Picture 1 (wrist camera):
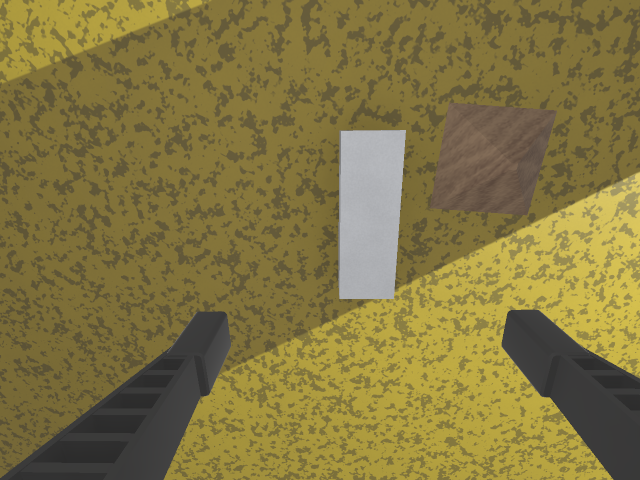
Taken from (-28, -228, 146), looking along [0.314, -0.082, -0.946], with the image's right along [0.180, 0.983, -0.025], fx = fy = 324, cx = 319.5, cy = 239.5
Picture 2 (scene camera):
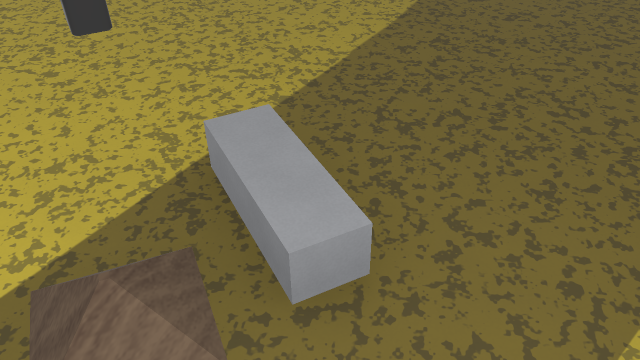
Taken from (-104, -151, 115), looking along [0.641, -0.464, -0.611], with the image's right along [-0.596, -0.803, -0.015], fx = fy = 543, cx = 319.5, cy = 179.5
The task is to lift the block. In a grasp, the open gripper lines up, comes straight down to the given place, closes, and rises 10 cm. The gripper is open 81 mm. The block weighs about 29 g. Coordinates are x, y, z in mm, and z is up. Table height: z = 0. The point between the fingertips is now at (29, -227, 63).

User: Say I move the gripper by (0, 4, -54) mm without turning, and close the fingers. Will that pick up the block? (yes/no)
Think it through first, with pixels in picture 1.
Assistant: Open fingertips: (271, 260) and (450, 258)
Their height above the table: 9 mm
Way in: clear.
The fingers overlap it by 10 mm from their tips.
Width at the pads: 23 mm
Once gripped, the pads press on it head-on.
Weight: about 29 g
Center of mass: (367, 216), 20 mm horizontally from the middle of where it's gripped
The pads can hold that.
Answer: yes

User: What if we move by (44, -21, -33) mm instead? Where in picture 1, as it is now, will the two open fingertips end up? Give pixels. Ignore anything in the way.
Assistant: (232, 375) and (415, 375)

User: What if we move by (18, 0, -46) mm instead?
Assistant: (269, 303) and (450, 302)
